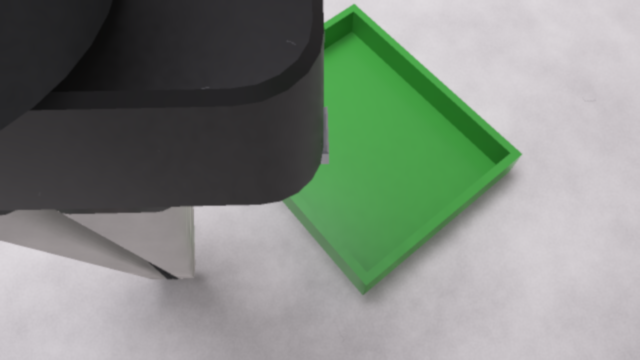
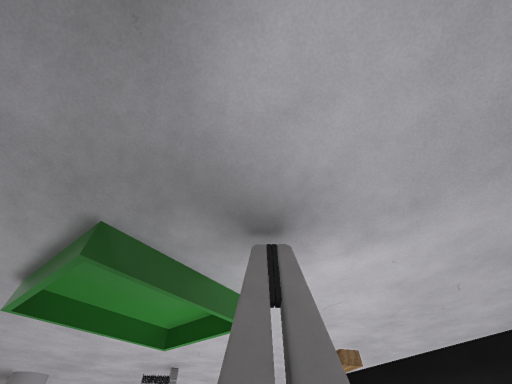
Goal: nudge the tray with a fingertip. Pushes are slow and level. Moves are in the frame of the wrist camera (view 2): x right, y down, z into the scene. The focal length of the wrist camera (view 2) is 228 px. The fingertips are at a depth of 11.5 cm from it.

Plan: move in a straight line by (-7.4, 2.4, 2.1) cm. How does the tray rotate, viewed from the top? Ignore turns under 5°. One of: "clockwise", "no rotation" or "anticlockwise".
anticlockwise

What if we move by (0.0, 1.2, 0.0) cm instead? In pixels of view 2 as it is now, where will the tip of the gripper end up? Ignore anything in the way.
(271, 271)
